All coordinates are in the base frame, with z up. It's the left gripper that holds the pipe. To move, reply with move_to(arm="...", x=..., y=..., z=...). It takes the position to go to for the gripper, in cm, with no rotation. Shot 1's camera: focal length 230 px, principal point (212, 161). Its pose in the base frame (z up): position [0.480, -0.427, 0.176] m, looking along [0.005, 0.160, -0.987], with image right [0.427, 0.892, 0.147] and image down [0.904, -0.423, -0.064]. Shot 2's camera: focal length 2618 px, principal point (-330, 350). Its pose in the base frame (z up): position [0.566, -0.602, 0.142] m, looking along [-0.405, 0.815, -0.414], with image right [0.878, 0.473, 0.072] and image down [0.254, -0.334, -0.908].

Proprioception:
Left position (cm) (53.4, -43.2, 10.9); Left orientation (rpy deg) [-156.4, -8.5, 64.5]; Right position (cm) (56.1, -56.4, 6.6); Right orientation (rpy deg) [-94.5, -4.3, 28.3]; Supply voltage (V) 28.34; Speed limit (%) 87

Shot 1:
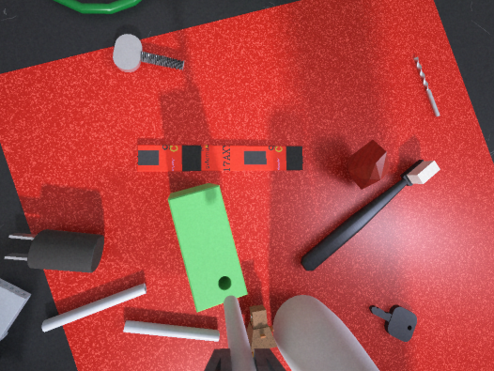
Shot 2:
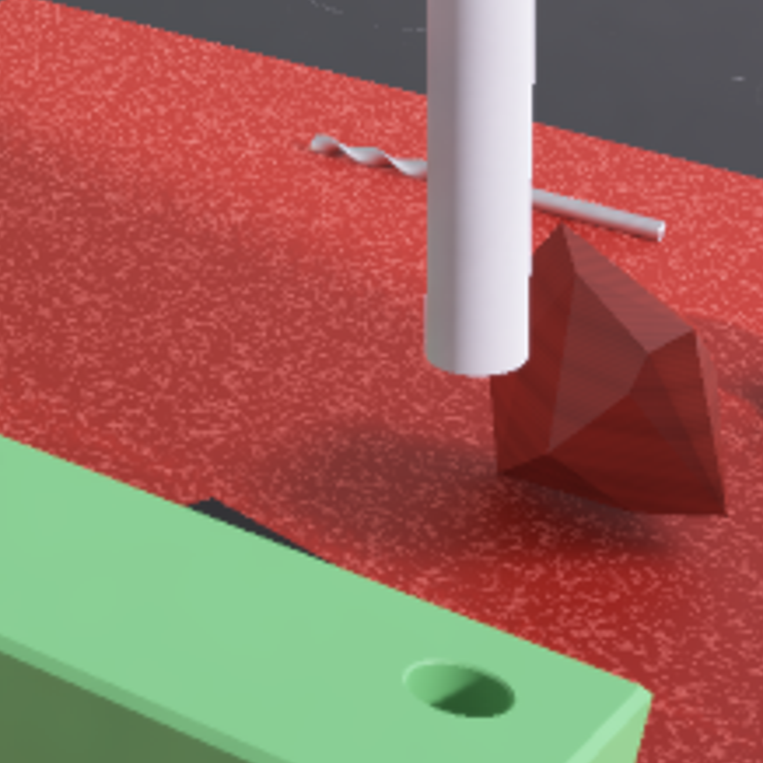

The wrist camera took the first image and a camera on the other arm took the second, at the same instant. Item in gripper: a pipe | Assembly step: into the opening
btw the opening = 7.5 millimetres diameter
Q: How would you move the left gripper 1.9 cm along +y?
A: move_to(arm="left", x=53.4, y=-41.3, z=10.9)

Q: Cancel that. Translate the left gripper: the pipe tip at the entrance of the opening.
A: move_to(arm="left", x=53.8, y=-43.1, z=8.3)
